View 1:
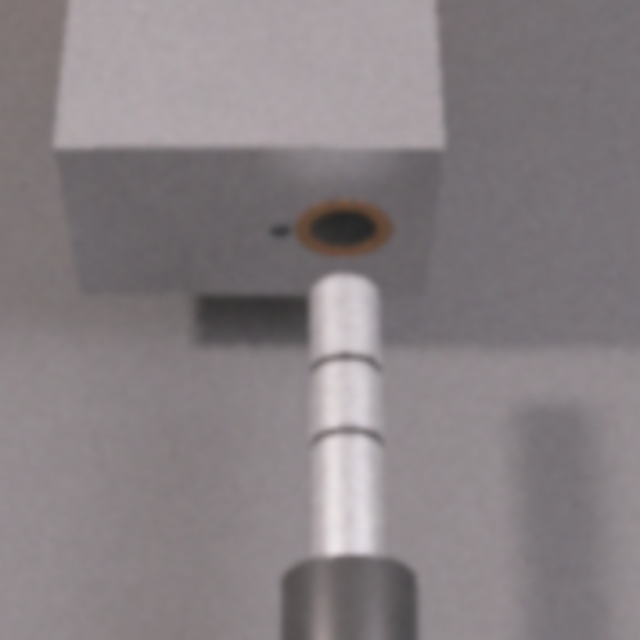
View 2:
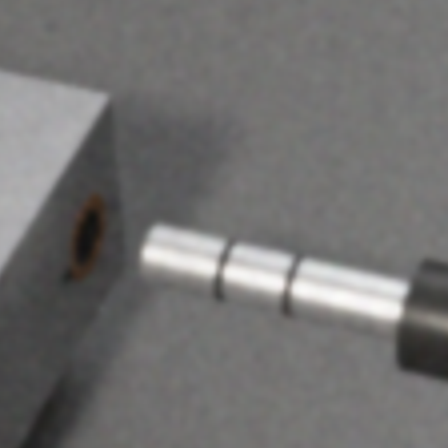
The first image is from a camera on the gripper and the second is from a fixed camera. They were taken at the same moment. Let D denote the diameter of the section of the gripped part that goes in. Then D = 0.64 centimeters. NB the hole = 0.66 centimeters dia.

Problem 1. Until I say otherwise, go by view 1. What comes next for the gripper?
It's lined up and straight, so guide it straight in.
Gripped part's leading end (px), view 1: (344, 287)
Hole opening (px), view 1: (343, 229)
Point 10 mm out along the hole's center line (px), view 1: (345, 316)
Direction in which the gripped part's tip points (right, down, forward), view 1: [0.01, -0.92, 0.39]
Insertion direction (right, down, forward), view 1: [0.01, -0.92, 0.40]
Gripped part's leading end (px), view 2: (145, 251)
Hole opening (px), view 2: (87, 237)
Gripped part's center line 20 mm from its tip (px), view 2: (323, 293)
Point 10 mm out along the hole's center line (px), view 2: (174, 257)
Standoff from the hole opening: 6.6 mm
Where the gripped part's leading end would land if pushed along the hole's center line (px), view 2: (87, 238)
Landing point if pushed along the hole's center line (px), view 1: (343, 229)
